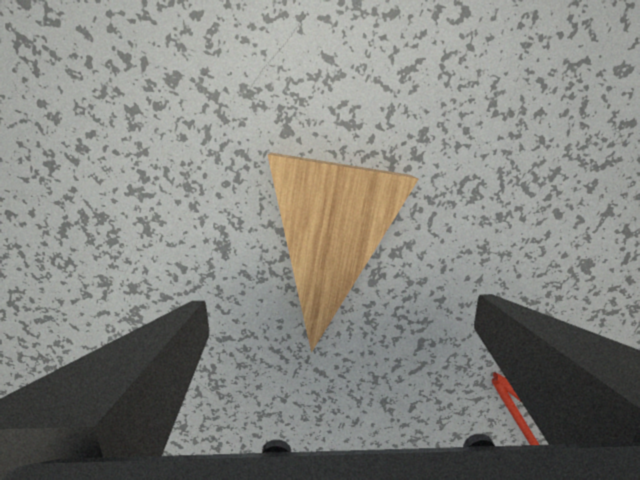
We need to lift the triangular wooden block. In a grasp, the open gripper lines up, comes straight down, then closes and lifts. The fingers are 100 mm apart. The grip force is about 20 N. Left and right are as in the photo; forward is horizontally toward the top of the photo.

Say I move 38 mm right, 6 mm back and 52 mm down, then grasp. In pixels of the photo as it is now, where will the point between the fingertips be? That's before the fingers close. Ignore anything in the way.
(405, 270)

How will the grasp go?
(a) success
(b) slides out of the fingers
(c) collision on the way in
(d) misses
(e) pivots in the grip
c
